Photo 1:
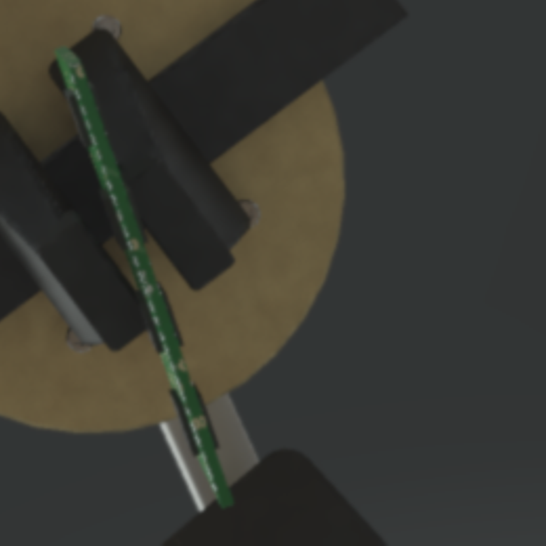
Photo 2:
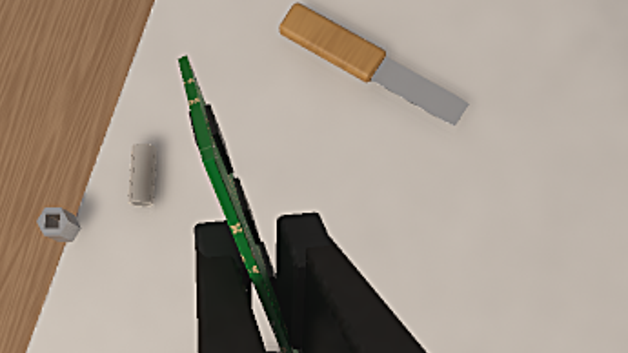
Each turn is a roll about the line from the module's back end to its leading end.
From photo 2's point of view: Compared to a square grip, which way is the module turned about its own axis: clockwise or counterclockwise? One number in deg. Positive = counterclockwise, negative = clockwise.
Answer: 18
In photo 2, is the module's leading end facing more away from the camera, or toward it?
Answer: Away
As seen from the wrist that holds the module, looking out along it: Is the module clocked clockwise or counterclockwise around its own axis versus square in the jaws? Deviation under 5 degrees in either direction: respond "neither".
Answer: Counterclockwise
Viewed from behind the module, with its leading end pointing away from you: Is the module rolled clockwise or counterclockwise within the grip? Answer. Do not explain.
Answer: Counterclockwise
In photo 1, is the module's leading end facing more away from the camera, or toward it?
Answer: Toward
